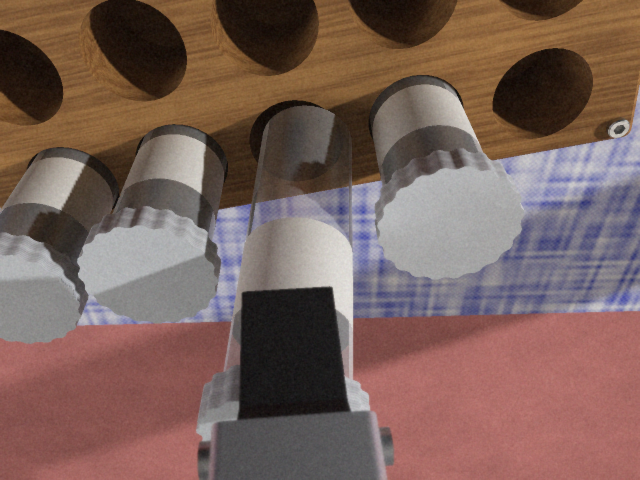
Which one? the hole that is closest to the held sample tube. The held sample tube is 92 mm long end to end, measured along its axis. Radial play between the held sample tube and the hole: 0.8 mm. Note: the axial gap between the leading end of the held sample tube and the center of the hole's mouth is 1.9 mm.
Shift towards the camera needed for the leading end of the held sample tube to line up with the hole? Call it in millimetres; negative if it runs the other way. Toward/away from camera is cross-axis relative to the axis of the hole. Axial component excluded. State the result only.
-1.7

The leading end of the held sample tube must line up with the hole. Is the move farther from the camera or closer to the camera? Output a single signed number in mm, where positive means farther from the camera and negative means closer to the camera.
1.7
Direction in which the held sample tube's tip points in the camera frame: [0.04, -0.75, 0.67]
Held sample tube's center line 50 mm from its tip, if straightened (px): (308, 250)
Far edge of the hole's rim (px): (296, 181)

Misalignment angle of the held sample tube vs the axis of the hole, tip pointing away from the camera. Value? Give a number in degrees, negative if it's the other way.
-7

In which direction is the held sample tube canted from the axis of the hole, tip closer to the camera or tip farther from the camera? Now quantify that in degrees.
Closer, 7 degrees
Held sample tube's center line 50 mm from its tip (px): (296, 269)
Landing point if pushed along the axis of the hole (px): (307, 138)
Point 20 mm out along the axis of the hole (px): (295, 179)

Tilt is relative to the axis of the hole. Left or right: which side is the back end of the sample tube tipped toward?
Left

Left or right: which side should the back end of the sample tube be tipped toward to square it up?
Right
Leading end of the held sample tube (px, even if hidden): (307, 141)
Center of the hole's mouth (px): (296, 142)
